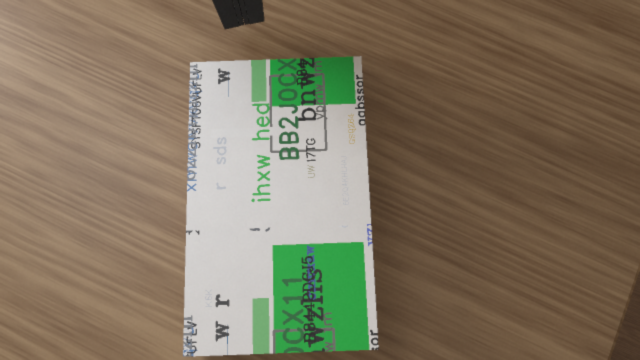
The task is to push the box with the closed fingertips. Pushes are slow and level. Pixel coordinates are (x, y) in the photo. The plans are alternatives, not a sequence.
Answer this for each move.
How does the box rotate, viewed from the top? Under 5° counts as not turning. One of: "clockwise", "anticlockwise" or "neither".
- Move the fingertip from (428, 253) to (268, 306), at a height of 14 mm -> clockwise
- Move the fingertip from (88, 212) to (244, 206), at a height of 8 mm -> neither
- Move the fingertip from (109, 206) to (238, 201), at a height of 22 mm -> neither
